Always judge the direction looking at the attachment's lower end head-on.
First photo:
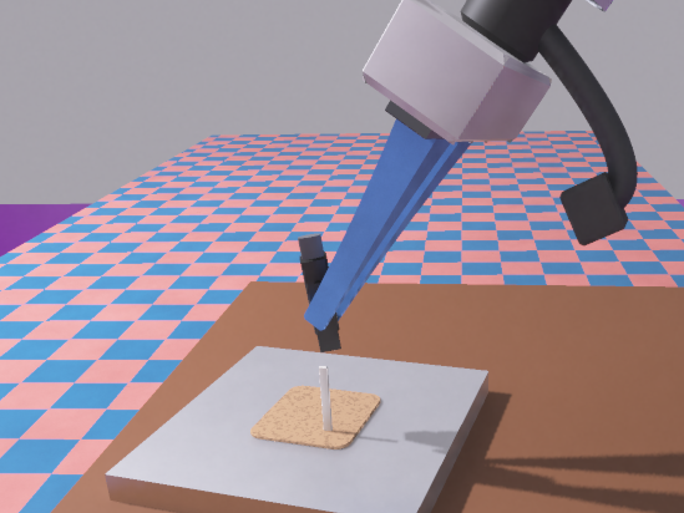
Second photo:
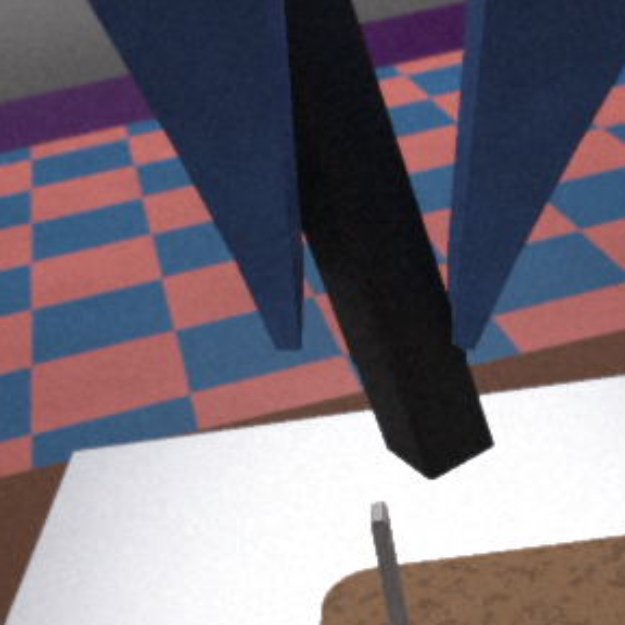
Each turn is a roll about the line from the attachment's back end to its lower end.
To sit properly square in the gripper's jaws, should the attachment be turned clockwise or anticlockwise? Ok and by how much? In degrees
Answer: Anticlockwise, 26°
